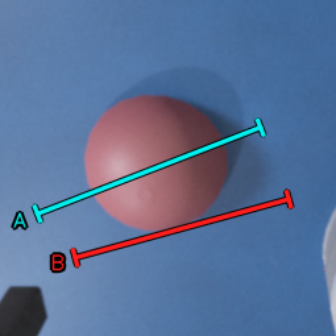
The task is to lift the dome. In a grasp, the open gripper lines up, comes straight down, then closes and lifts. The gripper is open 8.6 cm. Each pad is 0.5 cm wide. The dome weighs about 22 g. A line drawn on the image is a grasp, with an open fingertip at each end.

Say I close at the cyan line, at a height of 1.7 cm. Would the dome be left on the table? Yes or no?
Yes
